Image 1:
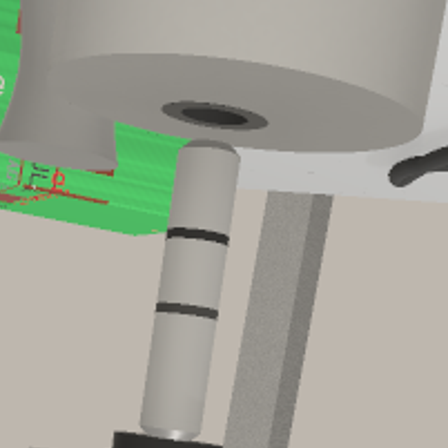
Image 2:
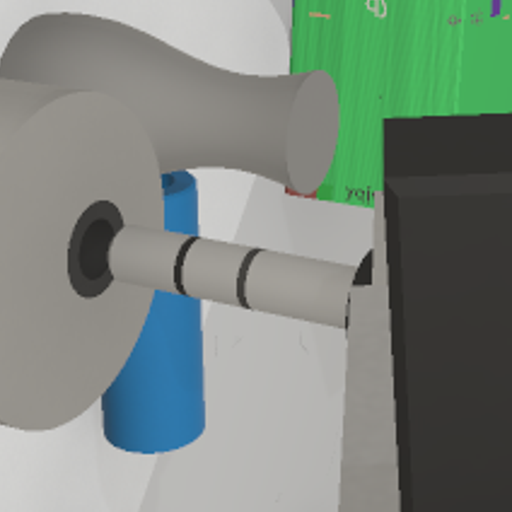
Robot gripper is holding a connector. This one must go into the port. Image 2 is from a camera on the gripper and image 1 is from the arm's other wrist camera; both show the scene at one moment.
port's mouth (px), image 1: (214, 116)
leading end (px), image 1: (210, 145)
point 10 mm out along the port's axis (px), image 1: (197, 215)
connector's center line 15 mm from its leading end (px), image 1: (189, 292)
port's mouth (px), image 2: (96, 249)
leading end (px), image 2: (119, 251)
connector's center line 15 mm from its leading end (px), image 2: (239, 275)
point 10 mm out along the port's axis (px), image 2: (176, 264)
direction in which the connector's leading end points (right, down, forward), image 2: [-0.91, -0.15, 0.38]
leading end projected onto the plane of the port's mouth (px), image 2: (97, 247)
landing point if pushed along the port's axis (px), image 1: (215, 116)
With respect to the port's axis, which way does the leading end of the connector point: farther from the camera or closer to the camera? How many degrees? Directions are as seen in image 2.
2.6 degrees farther
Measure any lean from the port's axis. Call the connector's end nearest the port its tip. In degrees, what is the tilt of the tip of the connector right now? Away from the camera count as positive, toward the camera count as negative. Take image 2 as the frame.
+2.6°
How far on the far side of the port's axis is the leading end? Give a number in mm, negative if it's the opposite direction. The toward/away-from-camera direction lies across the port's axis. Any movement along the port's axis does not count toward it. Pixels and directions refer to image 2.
0.0
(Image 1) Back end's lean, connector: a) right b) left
a
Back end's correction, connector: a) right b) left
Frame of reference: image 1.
b
